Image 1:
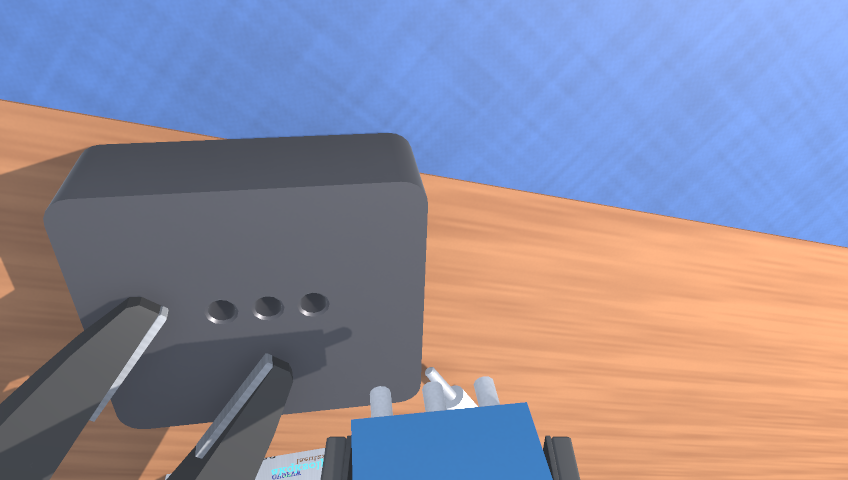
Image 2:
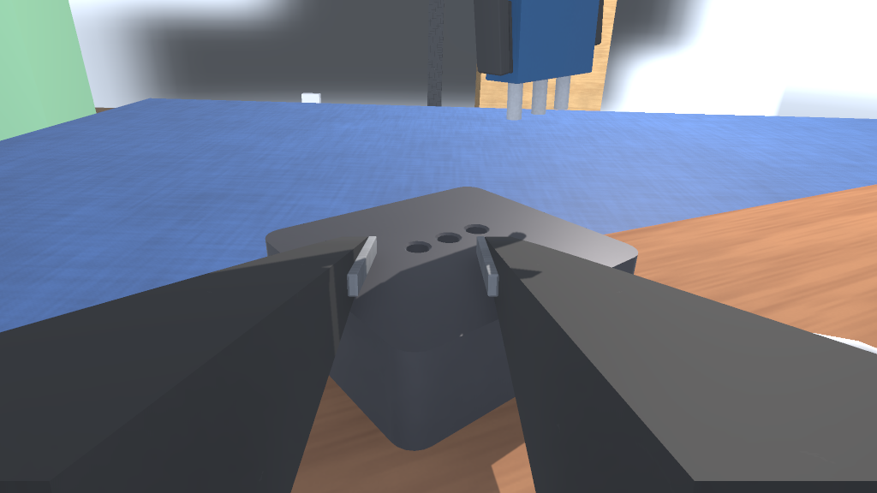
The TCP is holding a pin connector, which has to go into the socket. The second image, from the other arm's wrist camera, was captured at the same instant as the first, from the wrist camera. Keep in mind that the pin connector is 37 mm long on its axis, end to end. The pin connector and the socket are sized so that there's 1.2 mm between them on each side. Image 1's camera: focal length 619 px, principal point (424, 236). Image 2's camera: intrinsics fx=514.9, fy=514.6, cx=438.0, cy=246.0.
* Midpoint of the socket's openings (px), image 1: (267, 308)
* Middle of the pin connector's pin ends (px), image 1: (432, 388)
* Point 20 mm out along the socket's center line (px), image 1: (264, 363)
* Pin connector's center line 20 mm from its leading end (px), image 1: (445, 462)
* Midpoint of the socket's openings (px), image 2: (448, 237)
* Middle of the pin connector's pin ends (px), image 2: (538, 113)
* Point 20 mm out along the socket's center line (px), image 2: (450, 176)
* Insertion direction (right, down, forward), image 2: [-0.02, 0.91, 0.42]
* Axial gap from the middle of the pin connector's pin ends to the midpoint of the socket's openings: 35 mm
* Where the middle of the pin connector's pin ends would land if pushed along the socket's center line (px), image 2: (528, 211)
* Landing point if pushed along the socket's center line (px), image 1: (411, 292)
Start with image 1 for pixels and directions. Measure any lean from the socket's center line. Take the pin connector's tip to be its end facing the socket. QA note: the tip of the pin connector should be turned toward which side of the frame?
Left
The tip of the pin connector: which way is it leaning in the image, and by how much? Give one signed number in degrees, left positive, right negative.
-2°
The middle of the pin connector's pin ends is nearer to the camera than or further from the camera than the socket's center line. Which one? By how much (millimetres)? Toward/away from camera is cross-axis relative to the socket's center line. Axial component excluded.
Nearer, 1 mm
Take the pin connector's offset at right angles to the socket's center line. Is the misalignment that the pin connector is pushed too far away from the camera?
No
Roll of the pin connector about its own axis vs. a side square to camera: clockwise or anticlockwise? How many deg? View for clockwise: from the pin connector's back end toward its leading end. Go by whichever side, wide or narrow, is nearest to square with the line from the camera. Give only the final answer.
Clockwise, 7 degrees
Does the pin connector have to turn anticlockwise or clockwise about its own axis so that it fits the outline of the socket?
Clockwise
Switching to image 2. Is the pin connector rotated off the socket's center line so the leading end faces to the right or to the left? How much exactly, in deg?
Right, 2 degrees
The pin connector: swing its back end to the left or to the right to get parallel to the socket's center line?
Right
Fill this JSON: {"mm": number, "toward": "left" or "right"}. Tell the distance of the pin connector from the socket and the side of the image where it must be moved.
{"mm": 26, "toward": "left"}
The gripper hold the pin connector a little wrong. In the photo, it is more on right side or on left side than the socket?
Right side
